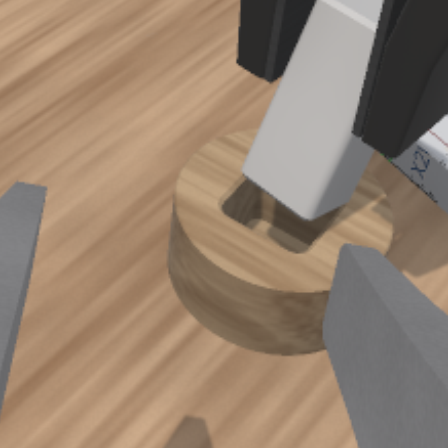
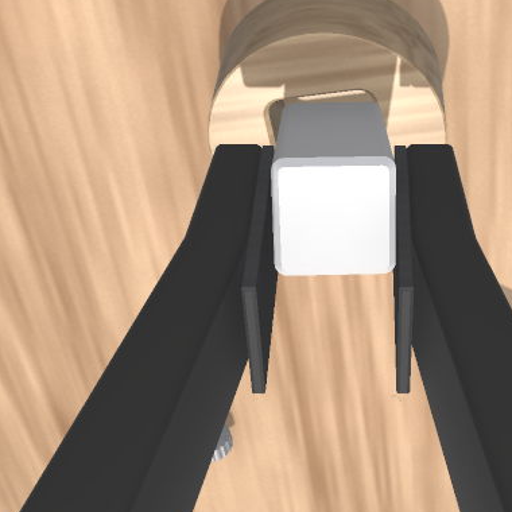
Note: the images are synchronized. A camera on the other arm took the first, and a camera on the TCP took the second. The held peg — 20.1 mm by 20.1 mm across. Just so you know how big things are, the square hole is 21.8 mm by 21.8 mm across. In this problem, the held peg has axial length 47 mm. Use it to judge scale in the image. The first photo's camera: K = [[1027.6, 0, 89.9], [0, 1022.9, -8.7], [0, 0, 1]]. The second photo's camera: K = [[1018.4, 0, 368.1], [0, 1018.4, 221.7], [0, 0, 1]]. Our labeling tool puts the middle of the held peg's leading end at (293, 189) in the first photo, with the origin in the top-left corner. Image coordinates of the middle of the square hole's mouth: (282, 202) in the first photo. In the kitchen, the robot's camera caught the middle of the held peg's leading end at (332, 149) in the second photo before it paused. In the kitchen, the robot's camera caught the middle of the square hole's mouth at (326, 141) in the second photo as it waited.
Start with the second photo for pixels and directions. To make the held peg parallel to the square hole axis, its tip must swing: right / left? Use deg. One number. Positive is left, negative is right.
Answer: -1
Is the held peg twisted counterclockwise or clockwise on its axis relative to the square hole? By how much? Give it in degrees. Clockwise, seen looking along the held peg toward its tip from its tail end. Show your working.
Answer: Across its tip, its midline runs from (289, 150) to (375, 148)
Matched to the square hole, that would run from (290, 156) to (374, 142)
So it's rolled about 8° clockwise
So: 8° clockwise
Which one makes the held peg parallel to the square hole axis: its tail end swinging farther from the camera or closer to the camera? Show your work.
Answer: If it were straight, the held peg would be seen about 34° from end-on
It's seen about 14° from end-on
Its tail end leans 34 - 14 = 20° closer to the camera, so its tip points farther from the camera
So: Farther
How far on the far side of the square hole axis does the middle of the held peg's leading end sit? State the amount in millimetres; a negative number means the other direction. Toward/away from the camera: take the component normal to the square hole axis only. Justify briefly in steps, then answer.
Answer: The second photo: tip at (332, 149), square hole at (326, 141)
The first photo: tip at (293, 189), square hole at (282, 202)
Let g be the gap along the axis, d the offset away from the second photo's camera, and s the offset to the right in the second photo
s ≈ 1.2 mm
In the second photo it looks 1.5 mm out along the axis: 0.56 g + 0.83 d = 1.5
In the first photo it looks 3.5 mm out along the axis: 0.7 g - 0.6 d - 0.39 s = 3.5
Solving: g = 4.6 mm, d = -1.3 mm
So: -1.3
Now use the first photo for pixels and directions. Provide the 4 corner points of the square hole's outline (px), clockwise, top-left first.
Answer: (265, 155), (346, 197), (301, 254), (217, 207)
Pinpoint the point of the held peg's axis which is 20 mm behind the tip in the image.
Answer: (327, 116)
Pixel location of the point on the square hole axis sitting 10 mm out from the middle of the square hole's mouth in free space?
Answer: (288, 171)
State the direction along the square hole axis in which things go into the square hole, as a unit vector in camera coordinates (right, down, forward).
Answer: [-0.03, 0.81, 0.58]
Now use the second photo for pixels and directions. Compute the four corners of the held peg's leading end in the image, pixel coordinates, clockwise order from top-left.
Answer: (288, 107), (375, 106), (375, 190), (290, 191)
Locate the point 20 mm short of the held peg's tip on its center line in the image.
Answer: (333, 174)
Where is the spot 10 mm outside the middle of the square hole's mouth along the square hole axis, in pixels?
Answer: (325, 169)
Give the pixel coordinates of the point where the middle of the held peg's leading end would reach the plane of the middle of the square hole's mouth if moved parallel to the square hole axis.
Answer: (333, 137)
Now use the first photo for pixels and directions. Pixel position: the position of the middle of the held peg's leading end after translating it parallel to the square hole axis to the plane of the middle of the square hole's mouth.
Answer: (290, 203)
